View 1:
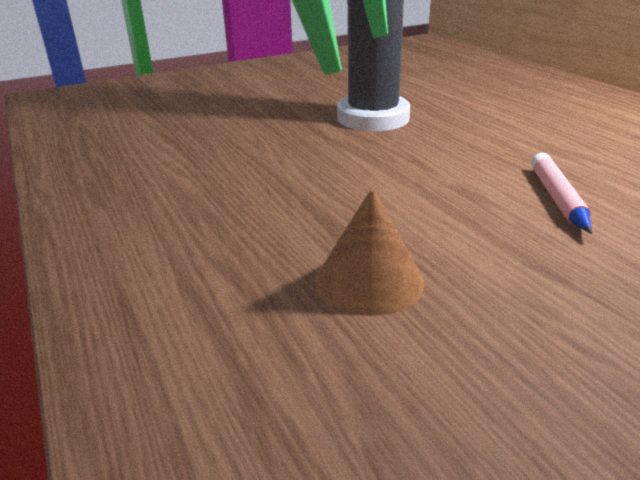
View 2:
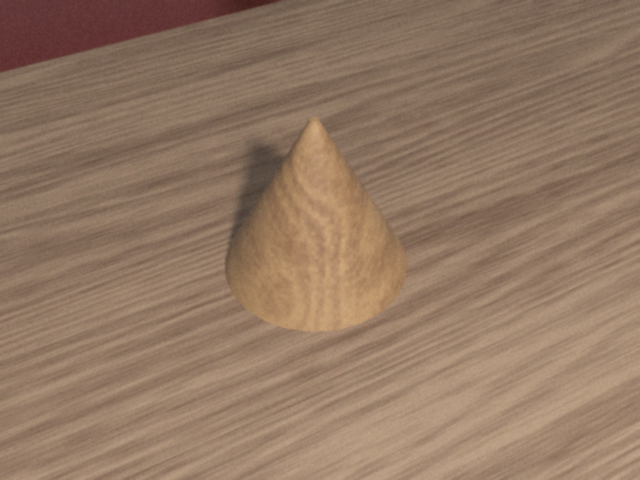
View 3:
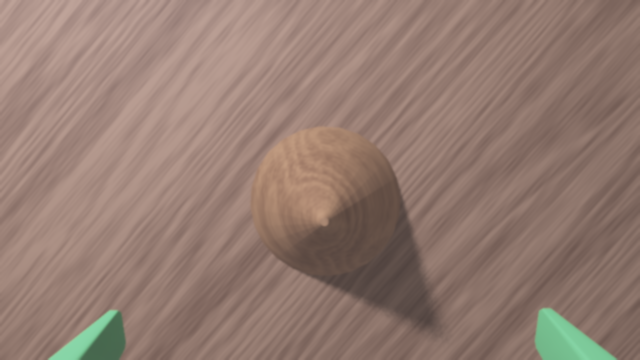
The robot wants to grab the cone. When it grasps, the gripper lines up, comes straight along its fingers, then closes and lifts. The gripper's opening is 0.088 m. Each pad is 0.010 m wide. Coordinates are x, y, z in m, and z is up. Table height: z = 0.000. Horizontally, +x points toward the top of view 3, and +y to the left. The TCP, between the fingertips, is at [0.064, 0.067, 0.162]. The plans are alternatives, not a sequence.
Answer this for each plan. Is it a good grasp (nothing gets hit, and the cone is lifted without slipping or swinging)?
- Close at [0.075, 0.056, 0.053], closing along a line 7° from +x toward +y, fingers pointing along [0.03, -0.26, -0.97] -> No.
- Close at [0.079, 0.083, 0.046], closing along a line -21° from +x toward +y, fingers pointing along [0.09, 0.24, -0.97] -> No.
